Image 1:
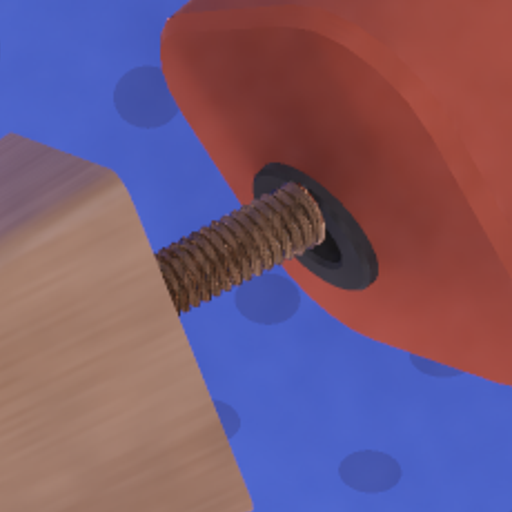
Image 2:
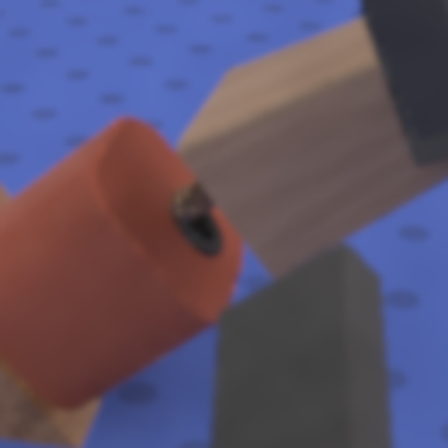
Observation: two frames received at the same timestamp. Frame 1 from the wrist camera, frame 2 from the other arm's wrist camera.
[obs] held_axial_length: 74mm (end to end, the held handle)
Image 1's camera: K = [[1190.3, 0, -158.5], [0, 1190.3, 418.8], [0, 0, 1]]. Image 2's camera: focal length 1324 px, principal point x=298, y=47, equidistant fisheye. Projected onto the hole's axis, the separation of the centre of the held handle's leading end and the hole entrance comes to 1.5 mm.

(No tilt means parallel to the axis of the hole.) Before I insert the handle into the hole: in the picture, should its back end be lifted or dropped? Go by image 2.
Lifted
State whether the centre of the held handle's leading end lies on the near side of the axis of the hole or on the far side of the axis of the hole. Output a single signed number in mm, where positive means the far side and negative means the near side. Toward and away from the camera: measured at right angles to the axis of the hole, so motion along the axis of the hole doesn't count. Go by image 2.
-6
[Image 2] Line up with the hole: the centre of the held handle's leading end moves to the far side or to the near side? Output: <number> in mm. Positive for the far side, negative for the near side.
6
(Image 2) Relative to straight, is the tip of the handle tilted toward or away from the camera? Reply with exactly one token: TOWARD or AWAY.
AWAY
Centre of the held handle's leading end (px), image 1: x=306, y=212
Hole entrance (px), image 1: x=306, y=233
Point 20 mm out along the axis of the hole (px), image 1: x=135, y=378
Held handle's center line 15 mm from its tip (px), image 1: x=145, y=295
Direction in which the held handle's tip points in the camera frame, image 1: [0.89, -0.46, -0.03]
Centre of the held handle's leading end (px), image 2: x=181, y=205
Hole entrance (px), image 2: x=200, y=221
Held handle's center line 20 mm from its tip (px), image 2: x=265, y=165
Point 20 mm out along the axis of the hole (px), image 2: x=283, y=165
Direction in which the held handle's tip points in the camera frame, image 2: [-0.78, 0.41, 0.47]
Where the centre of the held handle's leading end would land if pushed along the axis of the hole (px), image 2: x=174, y=210
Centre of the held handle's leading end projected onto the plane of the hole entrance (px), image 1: x=320, y=200
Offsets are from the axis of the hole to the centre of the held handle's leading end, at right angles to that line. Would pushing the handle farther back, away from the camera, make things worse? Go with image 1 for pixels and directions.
No
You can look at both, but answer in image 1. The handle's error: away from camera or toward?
Toward the camera.
